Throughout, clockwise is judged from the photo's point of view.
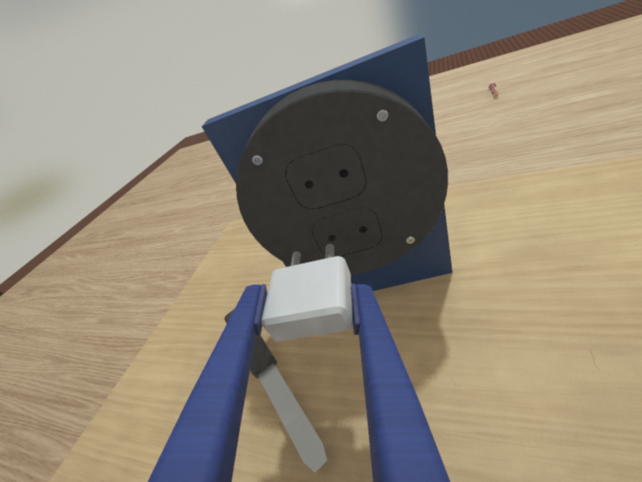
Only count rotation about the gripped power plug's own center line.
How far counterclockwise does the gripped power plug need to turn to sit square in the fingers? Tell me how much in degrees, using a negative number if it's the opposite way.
-19

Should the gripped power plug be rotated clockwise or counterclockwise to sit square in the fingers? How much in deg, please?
19° clockwise
